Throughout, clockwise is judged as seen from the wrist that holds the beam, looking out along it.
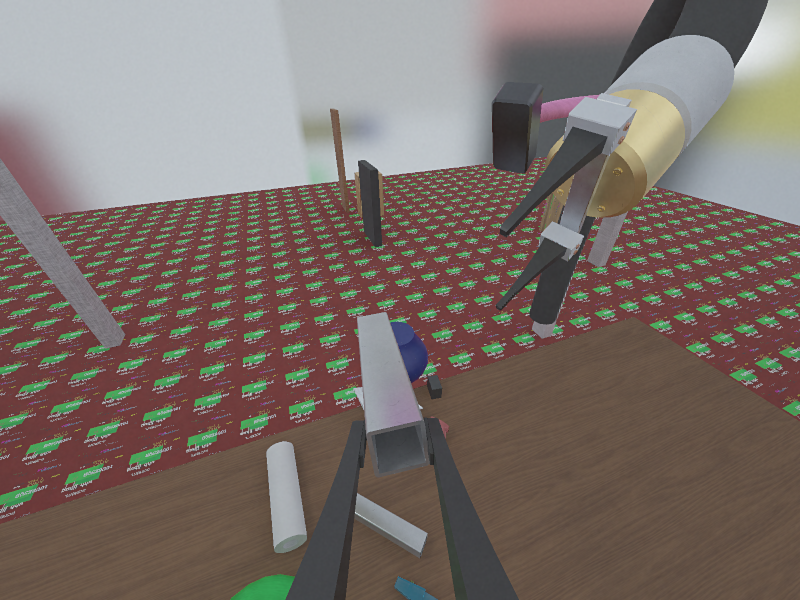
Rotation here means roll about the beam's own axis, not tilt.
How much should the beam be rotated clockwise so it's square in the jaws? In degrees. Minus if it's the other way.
7.1
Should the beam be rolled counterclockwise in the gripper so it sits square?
no
